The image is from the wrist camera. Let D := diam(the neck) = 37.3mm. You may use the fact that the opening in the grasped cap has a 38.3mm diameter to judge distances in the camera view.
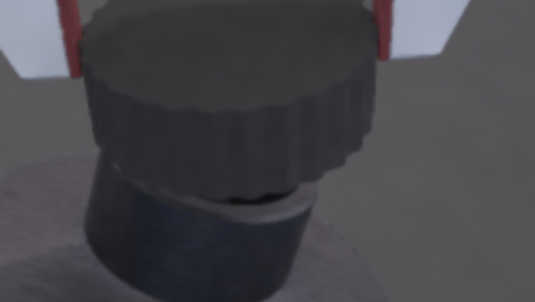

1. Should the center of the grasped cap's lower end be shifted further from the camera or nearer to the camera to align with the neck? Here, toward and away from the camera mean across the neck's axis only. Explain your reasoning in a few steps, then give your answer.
Bottom at (231,109), neck at (213,152)
Gap along the axis ≈ 11.2 mm
Pushed straight on, it lands at (214,169)
Its miss has a component of 15.8 px nearer to the camera
Scale that way ≈ 2.97 px/mm
Offset = 15.8 / 2.97 = 5.3 mm
Answer: further
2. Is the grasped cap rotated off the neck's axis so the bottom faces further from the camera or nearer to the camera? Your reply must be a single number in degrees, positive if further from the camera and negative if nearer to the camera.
10
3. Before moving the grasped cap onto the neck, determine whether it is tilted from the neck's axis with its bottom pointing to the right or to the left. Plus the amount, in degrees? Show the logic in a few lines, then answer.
Bottom at (231,109)
10 mm back along its center line: (228,54)
If it were straight, that would be at (248,52)
The difference has a component of 18.3 px to the left
At about 6.64 px/mm, that's 18.3 / 6.64 = 2.8 mm
Its back end leans asin(2.8 / 10) = 16° that way, so its bottom points to the right
Answer: right, 16°
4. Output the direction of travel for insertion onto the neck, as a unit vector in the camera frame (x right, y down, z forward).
[-0.24, 0.86, 0.45]
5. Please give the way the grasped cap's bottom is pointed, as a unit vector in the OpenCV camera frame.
[0.06, 0.82, 0.57]
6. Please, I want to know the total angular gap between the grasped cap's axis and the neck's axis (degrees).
19°
